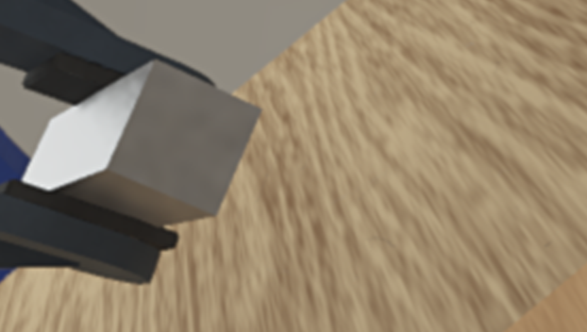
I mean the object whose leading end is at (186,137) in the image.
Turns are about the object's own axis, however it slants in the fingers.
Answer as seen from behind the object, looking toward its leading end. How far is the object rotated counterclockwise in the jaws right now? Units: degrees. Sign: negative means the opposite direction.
5
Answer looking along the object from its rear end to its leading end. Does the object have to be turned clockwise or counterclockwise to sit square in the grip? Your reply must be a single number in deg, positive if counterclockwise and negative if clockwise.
-5
